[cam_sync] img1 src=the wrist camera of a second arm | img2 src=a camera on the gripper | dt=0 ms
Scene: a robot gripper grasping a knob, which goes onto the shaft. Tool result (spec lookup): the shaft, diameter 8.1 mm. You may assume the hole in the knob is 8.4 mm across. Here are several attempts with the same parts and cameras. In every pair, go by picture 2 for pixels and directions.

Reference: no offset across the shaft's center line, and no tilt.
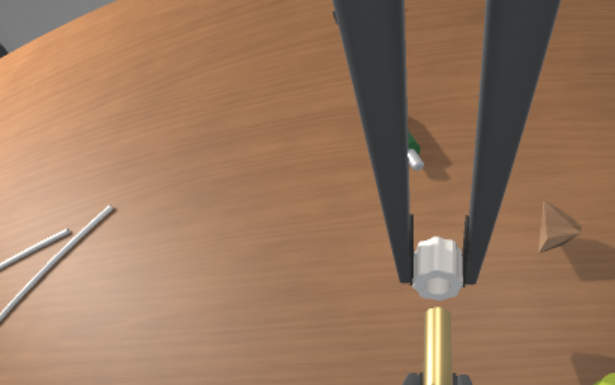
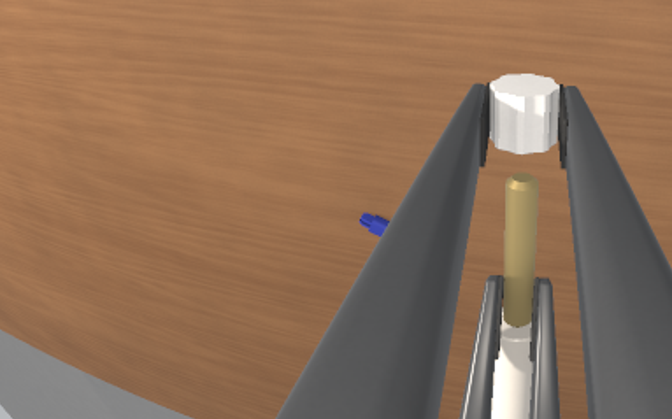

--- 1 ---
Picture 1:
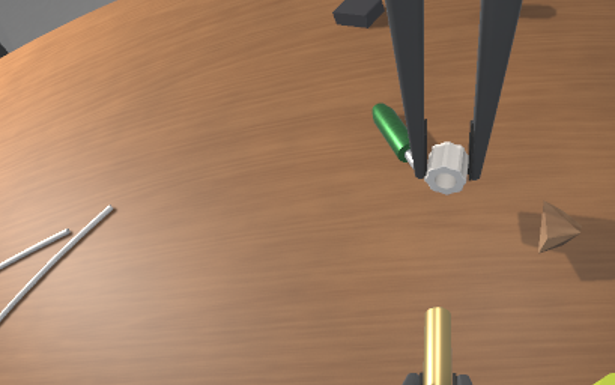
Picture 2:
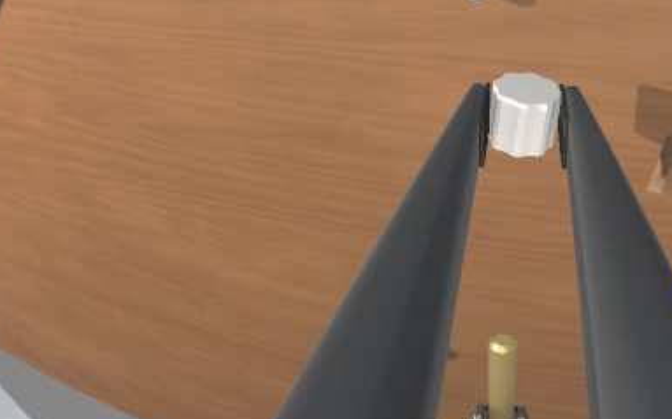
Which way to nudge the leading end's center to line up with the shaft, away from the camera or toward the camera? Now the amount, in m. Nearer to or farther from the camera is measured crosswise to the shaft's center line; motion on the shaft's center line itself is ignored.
Toward, 0.002 m
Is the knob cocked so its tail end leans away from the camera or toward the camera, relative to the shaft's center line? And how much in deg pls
Toward, 5.7°
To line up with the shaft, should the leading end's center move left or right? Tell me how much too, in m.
Left, 0.003 m
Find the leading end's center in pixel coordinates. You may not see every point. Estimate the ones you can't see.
[519, 139]
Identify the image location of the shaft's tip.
[503, 339]
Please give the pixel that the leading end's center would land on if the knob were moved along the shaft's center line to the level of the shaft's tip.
[513, 334]
